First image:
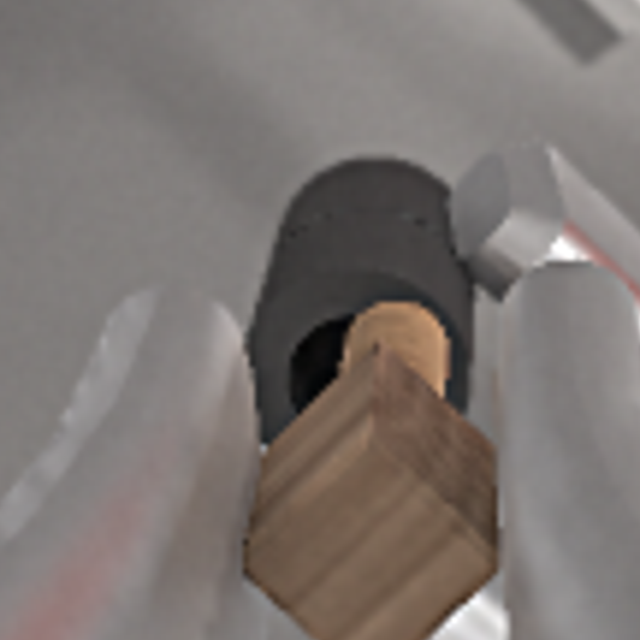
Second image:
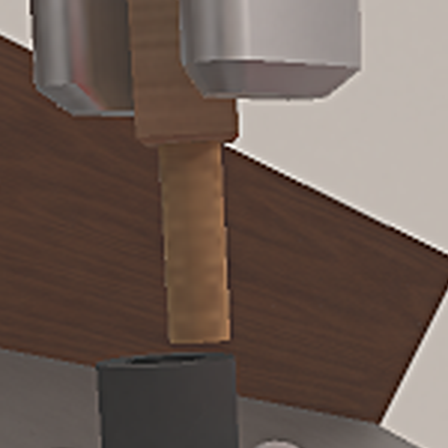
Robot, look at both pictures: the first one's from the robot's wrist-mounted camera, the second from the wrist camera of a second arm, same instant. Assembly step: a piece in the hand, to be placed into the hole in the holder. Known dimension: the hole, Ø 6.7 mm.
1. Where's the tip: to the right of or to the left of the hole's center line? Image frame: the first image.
right
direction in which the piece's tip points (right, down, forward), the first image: [0.02, -0.35, 0.94]
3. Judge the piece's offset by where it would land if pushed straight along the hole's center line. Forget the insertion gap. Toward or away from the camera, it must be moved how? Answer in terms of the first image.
Away from the camera
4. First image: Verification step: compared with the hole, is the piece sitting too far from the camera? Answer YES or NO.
NO
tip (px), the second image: [199, 340]
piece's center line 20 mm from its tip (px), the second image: [186, 87]
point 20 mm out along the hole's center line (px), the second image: [150, 108]
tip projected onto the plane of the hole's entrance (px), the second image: [200, 357]
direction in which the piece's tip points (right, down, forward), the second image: [0.06, 0.98, 0.21]
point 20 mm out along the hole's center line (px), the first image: [330, 524]
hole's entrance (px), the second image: [165, 359]
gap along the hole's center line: 1 mm
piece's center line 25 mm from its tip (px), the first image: [372, 533]
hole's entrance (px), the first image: [355, 380]
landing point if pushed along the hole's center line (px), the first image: [397, 341]
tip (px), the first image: [396, 350]
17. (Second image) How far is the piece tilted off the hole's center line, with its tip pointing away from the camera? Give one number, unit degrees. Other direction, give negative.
0
